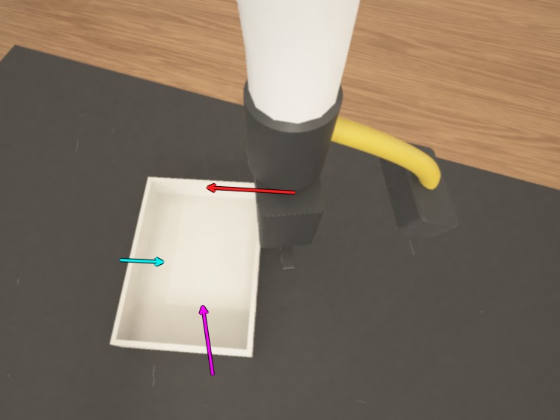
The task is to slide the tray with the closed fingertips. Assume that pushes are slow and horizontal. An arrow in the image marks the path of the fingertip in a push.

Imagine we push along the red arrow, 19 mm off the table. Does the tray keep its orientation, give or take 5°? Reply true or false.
false
